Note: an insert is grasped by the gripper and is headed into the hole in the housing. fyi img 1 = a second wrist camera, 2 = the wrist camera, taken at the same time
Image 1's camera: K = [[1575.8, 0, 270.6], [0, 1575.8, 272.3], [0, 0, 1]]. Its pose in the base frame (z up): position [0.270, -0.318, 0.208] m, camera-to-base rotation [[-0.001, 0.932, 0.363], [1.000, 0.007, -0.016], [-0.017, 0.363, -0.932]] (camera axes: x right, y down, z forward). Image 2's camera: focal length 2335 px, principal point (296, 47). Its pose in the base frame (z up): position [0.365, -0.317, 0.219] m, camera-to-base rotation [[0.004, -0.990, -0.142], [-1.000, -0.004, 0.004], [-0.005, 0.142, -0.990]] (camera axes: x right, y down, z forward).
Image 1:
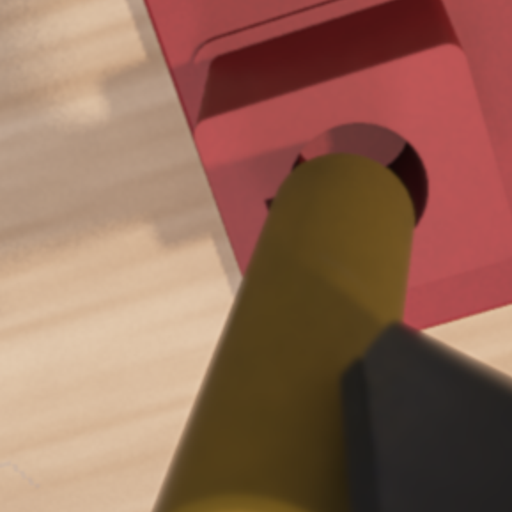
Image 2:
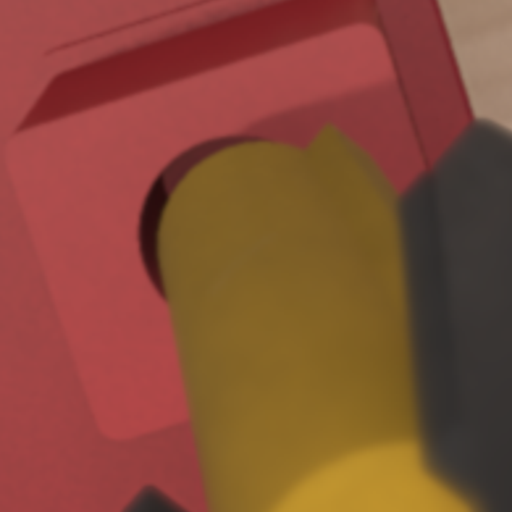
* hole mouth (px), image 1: (358, 190)
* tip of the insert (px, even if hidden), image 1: (342, 219)
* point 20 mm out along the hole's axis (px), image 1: (365, 254)
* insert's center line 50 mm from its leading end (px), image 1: (289, 433)
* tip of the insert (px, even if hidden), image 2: (261, 241)
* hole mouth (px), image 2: (238, 234)
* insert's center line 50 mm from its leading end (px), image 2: (343, 447)
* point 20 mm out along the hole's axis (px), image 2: (230, 298)
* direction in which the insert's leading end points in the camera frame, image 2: [-0.10, -0.14, 0.98]
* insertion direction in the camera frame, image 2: [0.01, -0.14, 0.99]
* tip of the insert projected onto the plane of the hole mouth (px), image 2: (263, 221)
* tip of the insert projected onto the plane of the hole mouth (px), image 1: (341, 199)
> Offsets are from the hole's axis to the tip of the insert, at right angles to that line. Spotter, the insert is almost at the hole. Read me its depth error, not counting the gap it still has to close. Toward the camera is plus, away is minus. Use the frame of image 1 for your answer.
-1 mm
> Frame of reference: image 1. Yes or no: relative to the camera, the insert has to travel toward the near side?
Yes
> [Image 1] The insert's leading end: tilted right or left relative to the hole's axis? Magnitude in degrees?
right, 6 deg
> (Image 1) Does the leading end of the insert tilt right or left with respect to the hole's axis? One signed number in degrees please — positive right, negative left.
6
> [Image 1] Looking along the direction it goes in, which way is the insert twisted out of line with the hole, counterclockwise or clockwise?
It's twisted 32° counterclockwise out of line.
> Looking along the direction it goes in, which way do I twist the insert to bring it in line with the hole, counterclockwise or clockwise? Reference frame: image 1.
Twist it 32° clockwise.
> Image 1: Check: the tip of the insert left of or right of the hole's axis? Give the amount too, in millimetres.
left, 2 mm
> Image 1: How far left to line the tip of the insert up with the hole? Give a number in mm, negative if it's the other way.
-2
